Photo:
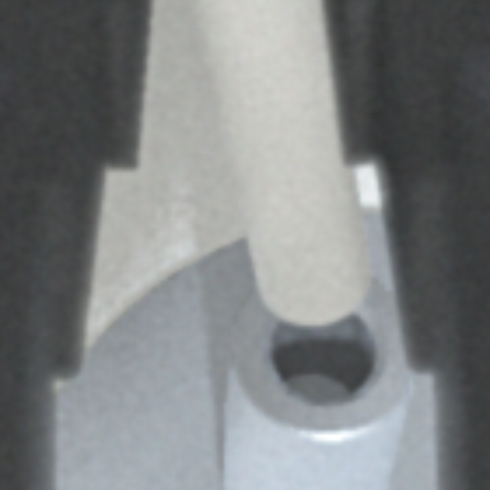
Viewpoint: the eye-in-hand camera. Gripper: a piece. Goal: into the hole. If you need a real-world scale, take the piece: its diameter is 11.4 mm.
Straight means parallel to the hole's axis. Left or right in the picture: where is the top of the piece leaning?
Left

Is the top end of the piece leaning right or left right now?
Left

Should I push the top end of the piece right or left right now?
Right

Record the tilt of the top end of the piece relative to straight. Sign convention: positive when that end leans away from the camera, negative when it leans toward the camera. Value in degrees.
5°

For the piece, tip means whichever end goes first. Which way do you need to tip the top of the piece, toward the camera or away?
toward

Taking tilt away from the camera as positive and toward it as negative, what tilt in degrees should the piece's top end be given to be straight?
-5°

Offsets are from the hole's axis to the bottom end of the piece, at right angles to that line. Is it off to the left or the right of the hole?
left

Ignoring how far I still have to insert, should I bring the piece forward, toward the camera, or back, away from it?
I should bring it back.

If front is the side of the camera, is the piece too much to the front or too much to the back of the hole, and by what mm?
Too much to the front, 2.5 mm.

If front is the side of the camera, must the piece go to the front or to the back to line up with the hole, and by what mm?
To the back, 2.5 mm.
